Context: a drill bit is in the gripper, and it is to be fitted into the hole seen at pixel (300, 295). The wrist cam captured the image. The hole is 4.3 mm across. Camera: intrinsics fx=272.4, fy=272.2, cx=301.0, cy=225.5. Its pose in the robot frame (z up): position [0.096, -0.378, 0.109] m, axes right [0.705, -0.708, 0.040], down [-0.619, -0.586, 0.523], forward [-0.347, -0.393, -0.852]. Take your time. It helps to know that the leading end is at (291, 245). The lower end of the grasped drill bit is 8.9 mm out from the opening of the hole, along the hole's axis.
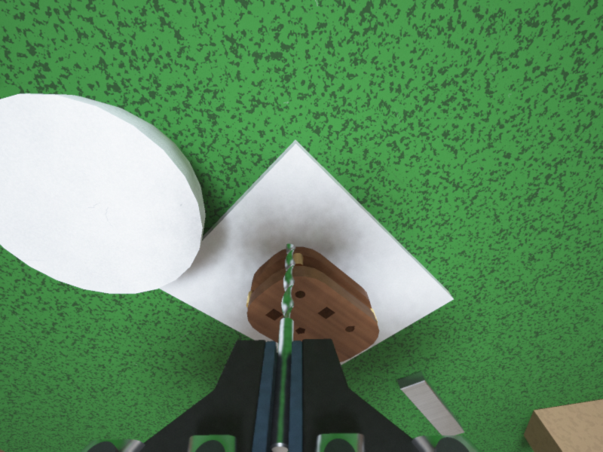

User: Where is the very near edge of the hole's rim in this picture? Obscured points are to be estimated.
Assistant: (300, 291)
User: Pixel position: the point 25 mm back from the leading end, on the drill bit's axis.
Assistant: (287, 303)
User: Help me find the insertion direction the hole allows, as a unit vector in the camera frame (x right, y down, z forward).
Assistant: [-0.04, -0.52, 0.85]
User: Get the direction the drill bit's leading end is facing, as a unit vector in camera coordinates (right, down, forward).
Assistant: [0.00, -0.52, 0.85]
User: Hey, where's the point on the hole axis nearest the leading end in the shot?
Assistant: (301, 311)
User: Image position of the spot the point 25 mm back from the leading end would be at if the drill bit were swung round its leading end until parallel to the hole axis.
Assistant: (291, 303)
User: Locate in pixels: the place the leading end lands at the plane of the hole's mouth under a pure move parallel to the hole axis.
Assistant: (290, 231)
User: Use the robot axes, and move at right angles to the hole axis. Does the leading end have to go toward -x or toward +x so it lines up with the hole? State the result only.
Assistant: -x
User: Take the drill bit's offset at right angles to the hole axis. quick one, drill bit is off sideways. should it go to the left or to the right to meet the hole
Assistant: to the right
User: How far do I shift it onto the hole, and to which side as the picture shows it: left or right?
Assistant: 2.8 mm to the right
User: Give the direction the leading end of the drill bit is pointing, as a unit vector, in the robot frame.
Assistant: [0.03, -0.03, -1.00]
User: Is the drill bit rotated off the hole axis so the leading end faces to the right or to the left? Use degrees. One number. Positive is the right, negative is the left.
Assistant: 2
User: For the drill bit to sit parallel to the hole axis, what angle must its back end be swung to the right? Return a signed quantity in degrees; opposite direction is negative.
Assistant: 2
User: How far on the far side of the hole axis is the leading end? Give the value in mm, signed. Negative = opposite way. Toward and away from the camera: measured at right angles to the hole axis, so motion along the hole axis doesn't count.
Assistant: -32.1
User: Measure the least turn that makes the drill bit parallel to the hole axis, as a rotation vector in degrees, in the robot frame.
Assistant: [2, 2, 0]
